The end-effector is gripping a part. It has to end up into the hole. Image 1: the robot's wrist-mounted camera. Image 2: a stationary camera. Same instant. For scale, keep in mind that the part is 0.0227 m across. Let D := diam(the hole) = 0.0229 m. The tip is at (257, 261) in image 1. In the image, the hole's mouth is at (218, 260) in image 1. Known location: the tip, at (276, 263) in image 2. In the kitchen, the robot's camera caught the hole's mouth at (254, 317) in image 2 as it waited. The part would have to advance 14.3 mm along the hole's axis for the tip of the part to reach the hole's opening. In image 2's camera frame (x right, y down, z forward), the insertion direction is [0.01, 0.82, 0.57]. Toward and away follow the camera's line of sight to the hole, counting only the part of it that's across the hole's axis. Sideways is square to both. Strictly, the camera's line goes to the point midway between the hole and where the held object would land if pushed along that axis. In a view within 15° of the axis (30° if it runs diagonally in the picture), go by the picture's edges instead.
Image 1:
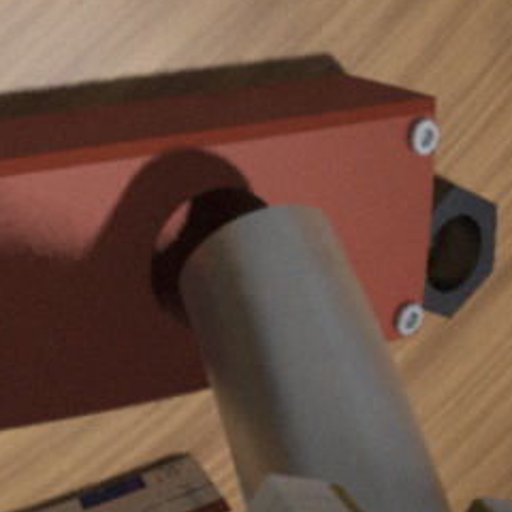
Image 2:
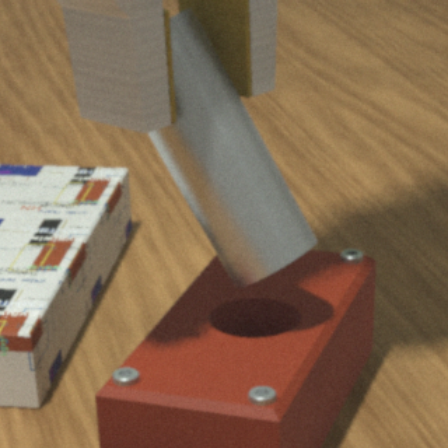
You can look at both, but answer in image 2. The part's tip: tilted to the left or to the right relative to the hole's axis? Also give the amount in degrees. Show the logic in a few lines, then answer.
Tip at (276, 263)
30 mm back along its center line: (213, 150)
If it were straight, that would be at (275, 139)
The difference has a component of 62.6 px to the left
At about 4.33 px/mm, that's 62.6 / 4.33 = 14.5 mm
Its tail end leans asin(14.5 / 30) = 29° that way, so its tip points to the right
Final answer: right, 29°
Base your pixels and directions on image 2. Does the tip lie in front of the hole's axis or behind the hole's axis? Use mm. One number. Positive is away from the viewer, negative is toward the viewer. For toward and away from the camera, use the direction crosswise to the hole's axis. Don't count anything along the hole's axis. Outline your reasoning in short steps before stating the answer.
Image 2: tip at (276, 263), hole at (254, 317)
Image 1: tip at (257, 261), hole at (218, 260)
Let g be the gap along the axis, d the offset away from image 2's camera, and s the offset to the right in image 2
s ≈ 5.3 mm
In image 2 it looks 12.7 mm out along the axis: 0.91 g + 0.42 d = 12.7
In image 1 it looks -3.2 mm across the axis (down is positive): 0.86 d - 0.51 s = -3.2
Solving: g = 14.2 mm, d = -0.6 mm
Final answer: -0.6
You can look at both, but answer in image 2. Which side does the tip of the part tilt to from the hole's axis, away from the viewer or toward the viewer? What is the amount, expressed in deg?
toward, 14°
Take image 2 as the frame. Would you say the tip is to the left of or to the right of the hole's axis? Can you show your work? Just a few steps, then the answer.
Tip at (276, 263), hole at (254, 317)
Gap along the axis ≈ 14.3 mm
Pushed straight in, it lands at (276, 318)
Its miss has a component of 21.7 px to the right
Scale that way ≈ 4.05 px/mm
Offset = 21.7 / 4.05 = 5.4 mm
Final answer: right
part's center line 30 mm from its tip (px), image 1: (332, 463)
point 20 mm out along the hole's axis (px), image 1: (283, 312)
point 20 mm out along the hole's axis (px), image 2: (253, 240)
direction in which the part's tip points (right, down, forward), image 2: [0.49, 0.82, 0.30]
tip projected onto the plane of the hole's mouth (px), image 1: (212, 229)
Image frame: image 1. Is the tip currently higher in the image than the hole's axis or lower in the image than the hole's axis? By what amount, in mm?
higher, 3.3 mm
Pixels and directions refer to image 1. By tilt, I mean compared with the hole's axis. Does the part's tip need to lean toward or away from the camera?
It needs to lean away from the camera.
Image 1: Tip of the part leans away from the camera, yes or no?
No
